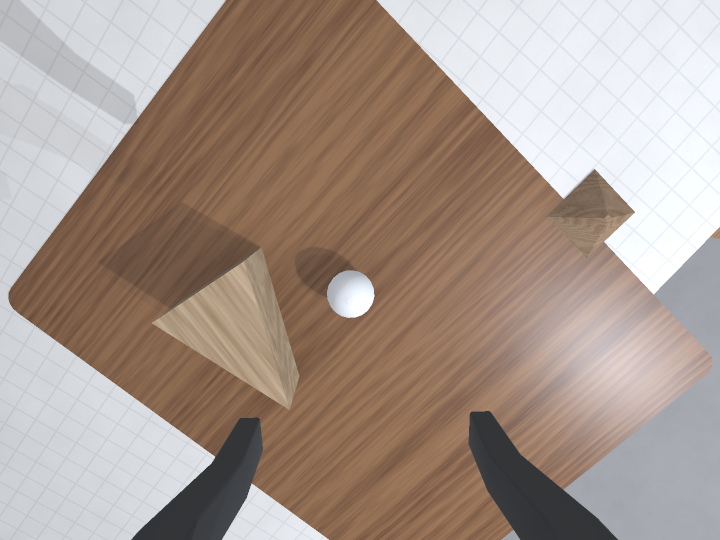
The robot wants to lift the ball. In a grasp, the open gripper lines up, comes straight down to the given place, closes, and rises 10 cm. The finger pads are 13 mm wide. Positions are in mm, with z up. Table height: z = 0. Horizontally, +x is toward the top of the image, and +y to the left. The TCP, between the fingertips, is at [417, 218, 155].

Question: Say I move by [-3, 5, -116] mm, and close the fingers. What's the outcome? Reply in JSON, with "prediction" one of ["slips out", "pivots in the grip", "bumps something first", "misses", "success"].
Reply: {"prediction": "misses"}

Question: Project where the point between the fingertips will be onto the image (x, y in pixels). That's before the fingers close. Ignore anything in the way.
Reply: [354, 317]

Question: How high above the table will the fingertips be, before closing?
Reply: 38 mm

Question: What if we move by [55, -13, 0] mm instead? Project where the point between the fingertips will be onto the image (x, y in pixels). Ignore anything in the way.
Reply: [406, 275]

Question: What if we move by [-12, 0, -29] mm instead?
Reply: [363, 412]
